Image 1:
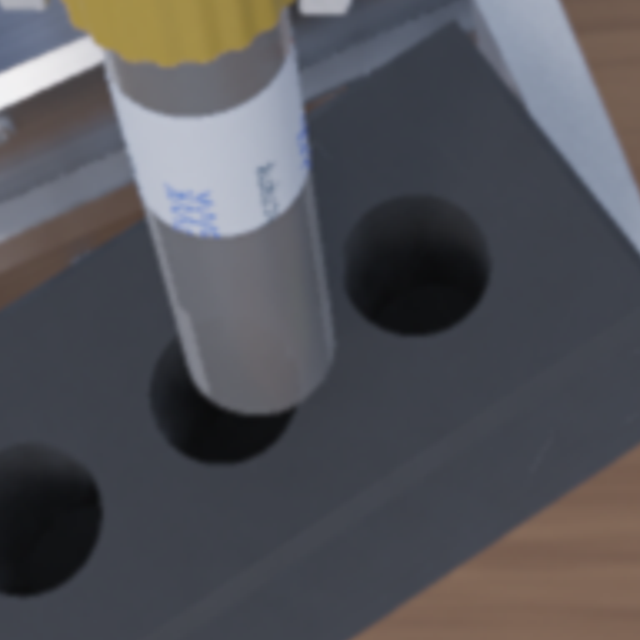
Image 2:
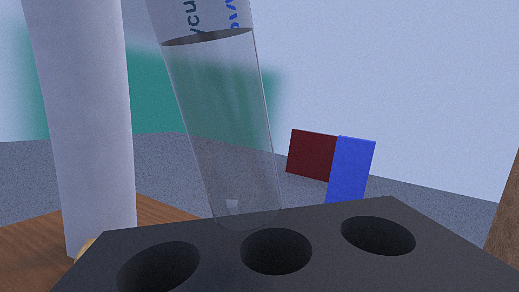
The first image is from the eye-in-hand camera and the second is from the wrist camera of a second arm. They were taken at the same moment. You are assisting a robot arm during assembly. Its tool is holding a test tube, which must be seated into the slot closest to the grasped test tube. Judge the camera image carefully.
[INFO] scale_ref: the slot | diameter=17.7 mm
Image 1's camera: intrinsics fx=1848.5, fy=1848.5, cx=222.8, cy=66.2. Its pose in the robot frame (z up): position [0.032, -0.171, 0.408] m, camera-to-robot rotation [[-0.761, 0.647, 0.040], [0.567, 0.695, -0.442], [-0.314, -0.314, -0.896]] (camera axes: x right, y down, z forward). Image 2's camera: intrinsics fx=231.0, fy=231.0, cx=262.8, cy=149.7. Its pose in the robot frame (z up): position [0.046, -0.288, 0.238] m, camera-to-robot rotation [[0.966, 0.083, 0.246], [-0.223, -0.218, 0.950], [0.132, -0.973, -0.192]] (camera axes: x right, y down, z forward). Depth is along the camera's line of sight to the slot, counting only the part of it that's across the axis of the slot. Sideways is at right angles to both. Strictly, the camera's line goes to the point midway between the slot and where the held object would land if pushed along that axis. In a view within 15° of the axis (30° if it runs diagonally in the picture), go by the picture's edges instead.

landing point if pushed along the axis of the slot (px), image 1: (274, 375)
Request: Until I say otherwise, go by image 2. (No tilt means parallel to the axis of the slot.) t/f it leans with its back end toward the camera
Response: true
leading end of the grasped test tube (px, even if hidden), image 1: (261, 350)
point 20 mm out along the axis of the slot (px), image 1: (192, 338)
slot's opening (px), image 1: (223, 389)
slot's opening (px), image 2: (275, 247)
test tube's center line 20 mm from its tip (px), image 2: (229, 130)
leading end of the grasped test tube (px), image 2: (248, 209)
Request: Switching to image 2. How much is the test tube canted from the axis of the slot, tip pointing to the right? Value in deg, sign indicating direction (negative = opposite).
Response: 7
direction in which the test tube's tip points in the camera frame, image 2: [0.17, 0.91, 0.39]
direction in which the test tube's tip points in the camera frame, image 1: [0.12, 0.60, 0.79]
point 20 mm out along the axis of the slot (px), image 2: (272, 169)
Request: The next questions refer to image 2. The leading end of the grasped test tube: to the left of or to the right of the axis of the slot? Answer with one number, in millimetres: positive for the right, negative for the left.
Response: -6
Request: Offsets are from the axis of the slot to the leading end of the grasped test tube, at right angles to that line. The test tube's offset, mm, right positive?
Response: -6 mm
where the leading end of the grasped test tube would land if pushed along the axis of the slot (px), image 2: (251, 246)
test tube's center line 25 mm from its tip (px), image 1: (236, 230)
